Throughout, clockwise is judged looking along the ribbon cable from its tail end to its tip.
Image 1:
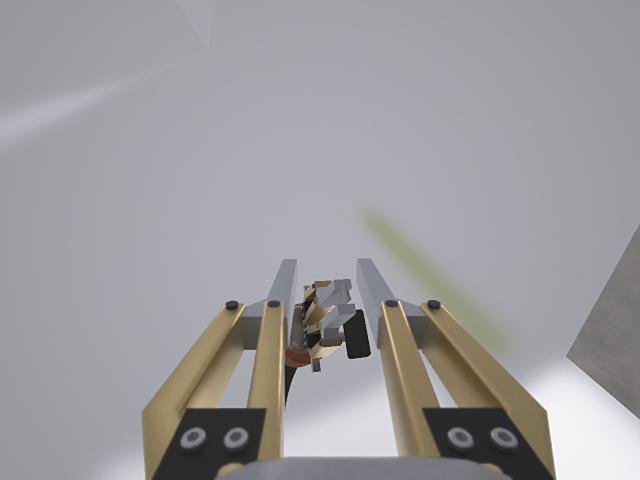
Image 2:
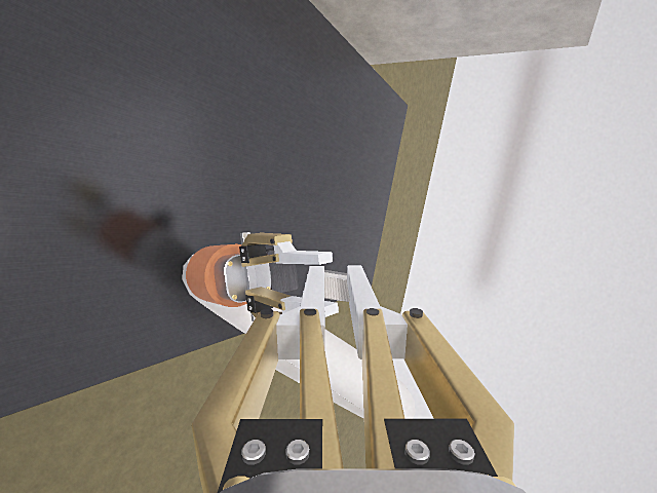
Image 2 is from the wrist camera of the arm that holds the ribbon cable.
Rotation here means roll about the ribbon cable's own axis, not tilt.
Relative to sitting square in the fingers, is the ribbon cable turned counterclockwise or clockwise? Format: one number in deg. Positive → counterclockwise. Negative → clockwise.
-10
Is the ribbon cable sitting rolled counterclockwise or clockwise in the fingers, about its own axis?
clockwise
